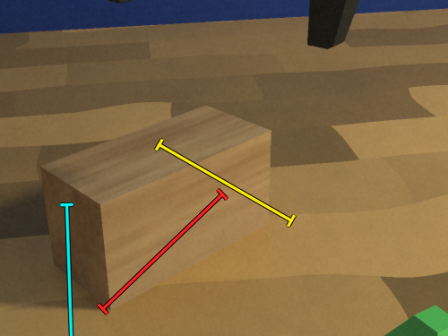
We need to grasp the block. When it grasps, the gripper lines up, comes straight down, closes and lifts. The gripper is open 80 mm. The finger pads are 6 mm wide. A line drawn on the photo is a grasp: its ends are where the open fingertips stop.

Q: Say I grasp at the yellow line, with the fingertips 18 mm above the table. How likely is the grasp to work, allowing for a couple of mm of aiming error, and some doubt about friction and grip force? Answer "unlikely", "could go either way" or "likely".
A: likely
